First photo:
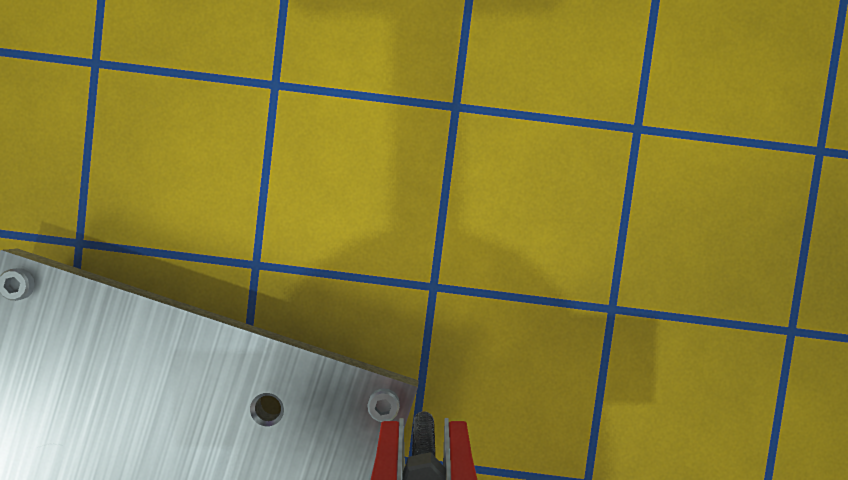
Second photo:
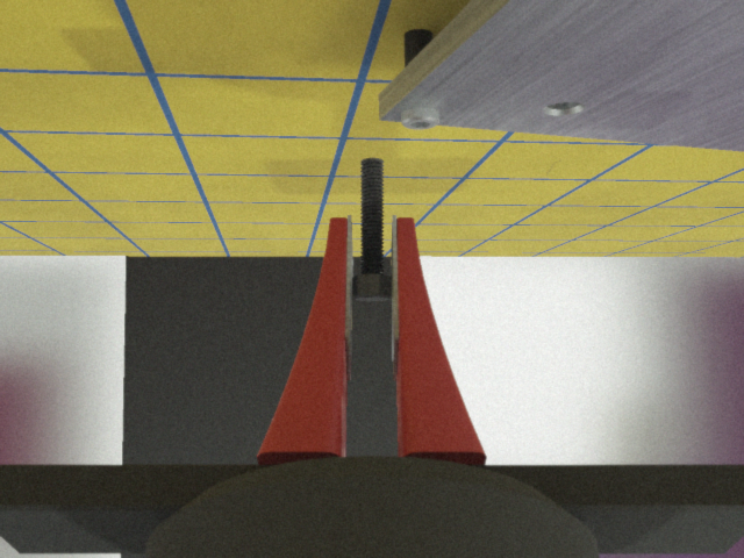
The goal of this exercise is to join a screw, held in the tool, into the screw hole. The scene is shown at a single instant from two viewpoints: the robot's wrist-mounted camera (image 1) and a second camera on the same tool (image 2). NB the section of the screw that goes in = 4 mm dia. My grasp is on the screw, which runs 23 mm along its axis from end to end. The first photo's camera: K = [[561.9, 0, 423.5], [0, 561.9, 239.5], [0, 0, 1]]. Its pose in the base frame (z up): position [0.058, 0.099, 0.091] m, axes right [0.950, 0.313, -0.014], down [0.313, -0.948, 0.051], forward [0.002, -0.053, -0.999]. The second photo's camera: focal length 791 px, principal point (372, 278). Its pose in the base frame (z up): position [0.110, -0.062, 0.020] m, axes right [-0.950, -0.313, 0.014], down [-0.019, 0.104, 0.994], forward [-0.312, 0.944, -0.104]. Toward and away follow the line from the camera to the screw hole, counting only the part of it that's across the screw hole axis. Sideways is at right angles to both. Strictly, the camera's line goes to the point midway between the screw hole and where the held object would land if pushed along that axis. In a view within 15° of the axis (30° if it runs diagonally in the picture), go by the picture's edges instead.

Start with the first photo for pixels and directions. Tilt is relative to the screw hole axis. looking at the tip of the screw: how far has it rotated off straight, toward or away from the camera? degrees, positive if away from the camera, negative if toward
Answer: -2°
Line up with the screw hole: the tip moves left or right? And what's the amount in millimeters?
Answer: 29.2 mm left
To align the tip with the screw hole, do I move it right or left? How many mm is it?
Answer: 29.2 mm left
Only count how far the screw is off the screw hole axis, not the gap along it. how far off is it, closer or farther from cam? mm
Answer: closer, 13.9 mm
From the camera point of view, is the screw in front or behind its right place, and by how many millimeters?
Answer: In front, 13.9 mm
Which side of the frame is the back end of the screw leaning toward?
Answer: Right
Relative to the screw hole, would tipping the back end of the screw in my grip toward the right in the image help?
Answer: No
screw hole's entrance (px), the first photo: (266, 409)
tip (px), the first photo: (423, 420)
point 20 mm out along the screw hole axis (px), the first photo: (232, 451)
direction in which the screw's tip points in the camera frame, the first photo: [0.00, -0.09, 1.00]
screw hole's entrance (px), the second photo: (563, 109)
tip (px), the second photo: (372, 160)
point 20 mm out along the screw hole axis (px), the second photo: (568, 226)
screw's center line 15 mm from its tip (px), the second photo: (372, 248)
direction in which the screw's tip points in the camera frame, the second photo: [0.00, -0.99, 0.14]
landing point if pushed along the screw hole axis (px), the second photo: (371, 113)
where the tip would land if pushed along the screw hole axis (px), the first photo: (424, 406)
